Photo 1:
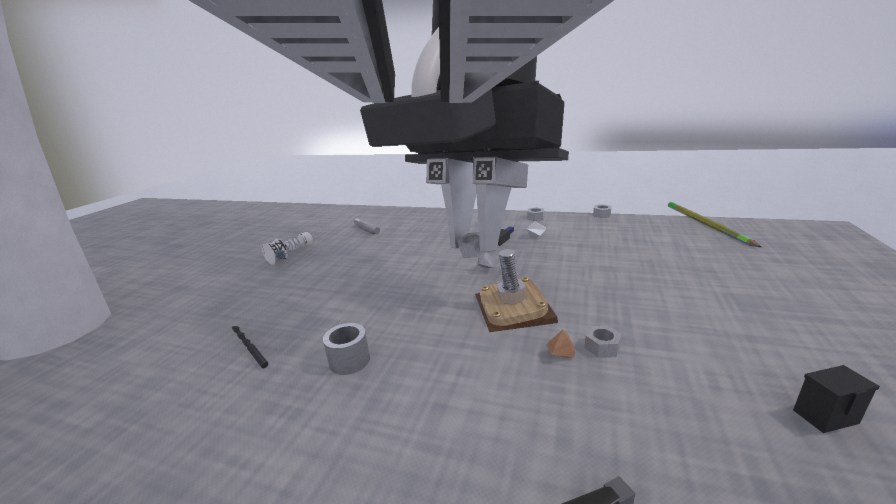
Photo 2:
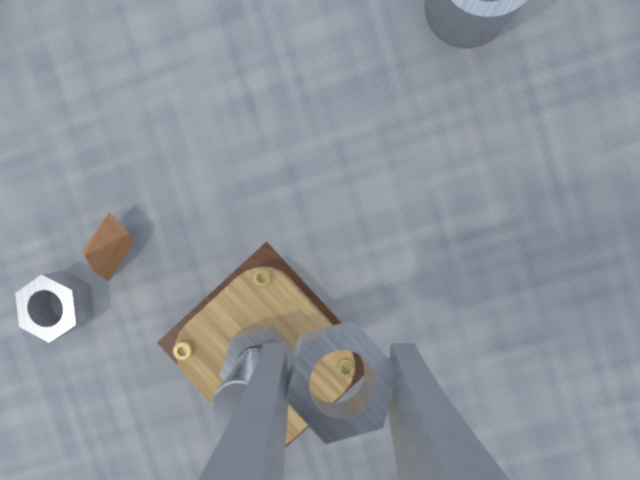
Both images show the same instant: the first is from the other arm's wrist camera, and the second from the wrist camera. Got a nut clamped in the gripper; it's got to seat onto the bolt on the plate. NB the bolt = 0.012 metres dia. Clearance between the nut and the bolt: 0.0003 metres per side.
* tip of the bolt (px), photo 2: (237, 407)
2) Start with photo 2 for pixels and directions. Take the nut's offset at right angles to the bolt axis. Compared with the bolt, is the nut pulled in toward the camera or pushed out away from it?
Pulled in
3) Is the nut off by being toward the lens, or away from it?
Toward the lens, 13.2 mm.
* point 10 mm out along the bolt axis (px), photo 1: (504, 239)
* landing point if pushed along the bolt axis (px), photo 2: (334, 367)
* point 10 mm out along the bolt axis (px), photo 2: (227, 428)
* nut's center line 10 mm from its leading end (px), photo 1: (470, 239)
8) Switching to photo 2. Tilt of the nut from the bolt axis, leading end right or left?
left
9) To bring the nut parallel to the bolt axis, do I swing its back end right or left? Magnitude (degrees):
left, 4°
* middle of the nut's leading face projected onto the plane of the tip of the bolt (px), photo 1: (475, 254)
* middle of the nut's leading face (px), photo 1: (474, 250)
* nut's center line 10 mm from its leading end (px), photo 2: (342, 384)
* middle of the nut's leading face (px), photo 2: (335, 372)
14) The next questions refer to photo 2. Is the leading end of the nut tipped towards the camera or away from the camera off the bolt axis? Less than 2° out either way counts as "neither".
away
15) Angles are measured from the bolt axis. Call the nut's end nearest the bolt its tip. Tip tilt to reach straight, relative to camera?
7° toward the camera.
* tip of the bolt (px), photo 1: (506, 252)
